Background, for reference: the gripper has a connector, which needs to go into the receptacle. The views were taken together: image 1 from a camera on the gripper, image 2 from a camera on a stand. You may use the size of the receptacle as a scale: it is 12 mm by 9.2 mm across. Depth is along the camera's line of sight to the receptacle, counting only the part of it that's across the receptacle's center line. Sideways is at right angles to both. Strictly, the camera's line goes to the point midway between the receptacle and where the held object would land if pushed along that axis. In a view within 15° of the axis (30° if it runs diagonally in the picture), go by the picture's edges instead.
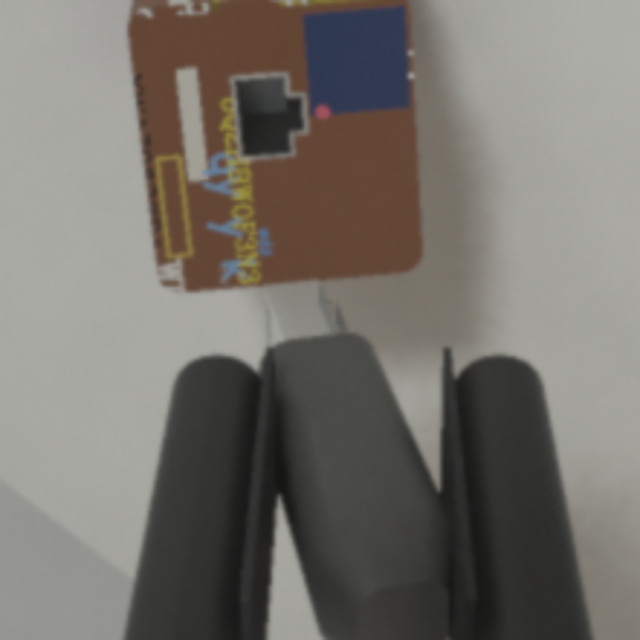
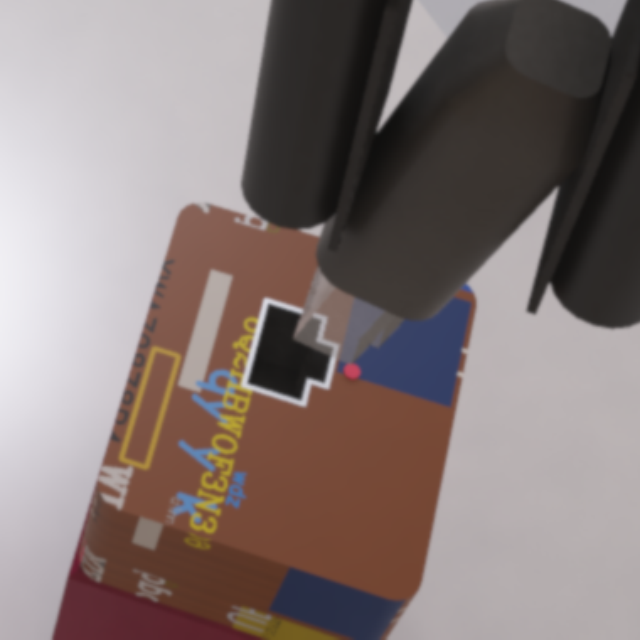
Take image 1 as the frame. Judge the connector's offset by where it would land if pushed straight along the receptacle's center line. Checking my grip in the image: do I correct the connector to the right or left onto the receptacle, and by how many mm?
Left, 2 mm
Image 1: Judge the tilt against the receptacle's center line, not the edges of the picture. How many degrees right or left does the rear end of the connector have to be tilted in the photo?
9° left.
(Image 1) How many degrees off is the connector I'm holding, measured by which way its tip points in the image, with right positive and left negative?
-9°
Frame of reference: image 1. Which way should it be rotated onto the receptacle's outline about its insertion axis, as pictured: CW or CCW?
CCW
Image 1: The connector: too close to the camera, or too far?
Too far
